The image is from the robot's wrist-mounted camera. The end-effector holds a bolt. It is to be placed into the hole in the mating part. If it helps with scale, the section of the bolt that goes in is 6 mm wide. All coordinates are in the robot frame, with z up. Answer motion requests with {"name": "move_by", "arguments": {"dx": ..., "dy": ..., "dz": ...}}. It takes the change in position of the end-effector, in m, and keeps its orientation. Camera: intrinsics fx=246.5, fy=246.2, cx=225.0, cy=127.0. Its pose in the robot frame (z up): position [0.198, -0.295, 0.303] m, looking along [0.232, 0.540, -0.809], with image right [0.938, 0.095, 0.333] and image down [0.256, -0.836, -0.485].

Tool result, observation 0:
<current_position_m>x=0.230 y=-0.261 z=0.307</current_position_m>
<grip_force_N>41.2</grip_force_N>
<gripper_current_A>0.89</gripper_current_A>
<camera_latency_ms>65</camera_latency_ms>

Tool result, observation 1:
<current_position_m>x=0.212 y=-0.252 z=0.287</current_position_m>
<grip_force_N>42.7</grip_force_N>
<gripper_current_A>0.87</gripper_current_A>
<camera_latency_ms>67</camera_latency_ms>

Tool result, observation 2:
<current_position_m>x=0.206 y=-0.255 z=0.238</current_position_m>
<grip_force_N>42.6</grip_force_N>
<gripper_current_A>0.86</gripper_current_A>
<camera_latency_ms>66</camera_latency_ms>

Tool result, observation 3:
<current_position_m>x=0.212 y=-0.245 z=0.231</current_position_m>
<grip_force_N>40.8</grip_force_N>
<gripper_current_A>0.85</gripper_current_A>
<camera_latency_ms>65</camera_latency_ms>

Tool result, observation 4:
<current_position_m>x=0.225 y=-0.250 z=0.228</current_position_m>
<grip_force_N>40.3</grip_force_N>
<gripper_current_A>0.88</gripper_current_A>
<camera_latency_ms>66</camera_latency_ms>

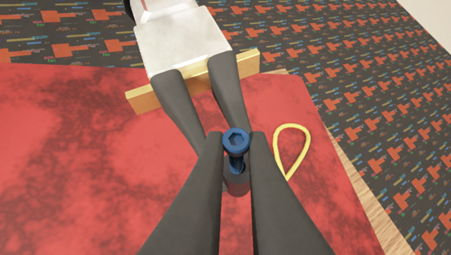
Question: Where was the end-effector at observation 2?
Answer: x=0.206 y=-0.255 z=0.238

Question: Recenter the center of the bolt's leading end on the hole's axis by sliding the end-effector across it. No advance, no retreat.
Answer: {"name": "move_by", "arguments": {"dx": 0.001, "dy": 0.001, "dz": 0.001}}
